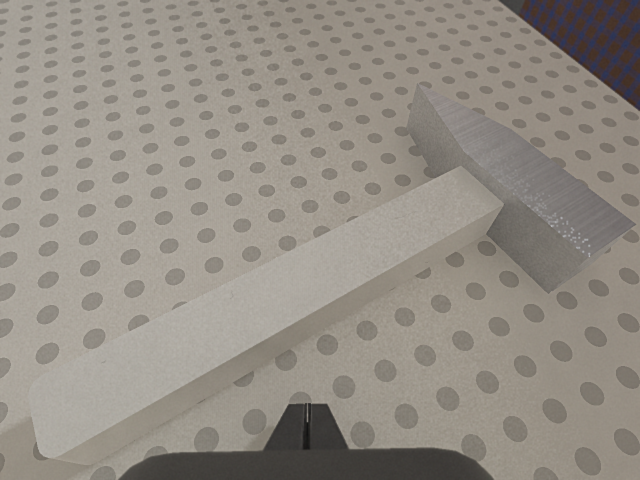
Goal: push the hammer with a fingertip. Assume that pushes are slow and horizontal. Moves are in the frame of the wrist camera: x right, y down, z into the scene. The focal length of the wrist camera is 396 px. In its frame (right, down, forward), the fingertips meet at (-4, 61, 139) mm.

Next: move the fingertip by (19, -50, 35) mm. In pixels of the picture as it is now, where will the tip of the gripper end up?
(353, 265)

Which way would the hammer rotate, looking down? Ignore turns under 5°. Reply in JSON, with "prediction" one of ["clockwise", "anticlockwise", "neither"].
{"prediction": "clockwise"}

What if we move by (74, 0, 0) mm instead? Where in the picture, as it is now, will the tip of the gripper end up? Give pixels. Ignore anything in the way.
(519, 415)

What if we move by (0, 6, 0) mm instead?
(307, 432)

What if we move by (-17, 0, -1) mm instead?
(259, 416)
